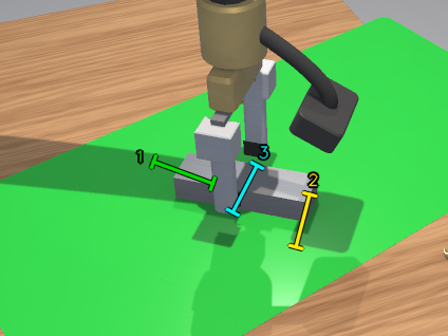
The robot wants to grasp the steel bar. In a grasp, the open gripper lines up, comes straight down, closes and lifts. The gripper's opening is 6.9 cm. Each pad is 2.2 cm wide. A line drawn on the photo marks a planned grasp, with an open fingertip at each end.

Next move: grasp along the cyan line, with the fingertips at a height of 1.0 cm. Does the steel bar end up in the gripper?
Yes.
